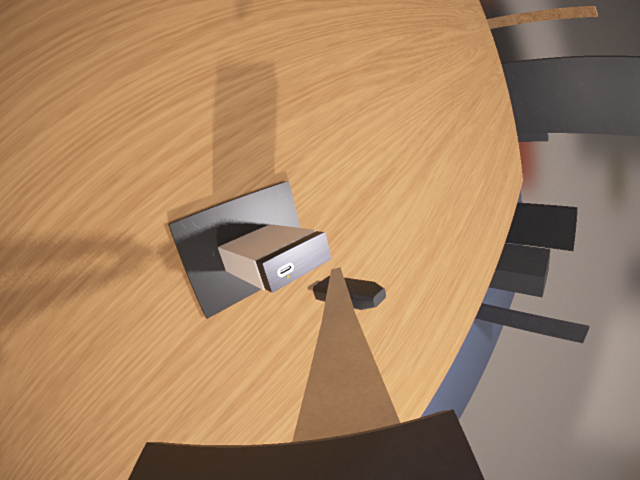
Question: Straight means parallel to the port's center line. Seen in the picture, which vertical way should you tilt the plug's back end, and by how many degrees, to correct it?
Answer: Down, 6°
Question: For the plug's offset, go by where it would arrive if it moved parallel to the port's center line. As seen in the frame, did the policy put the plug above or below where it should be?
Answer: Below
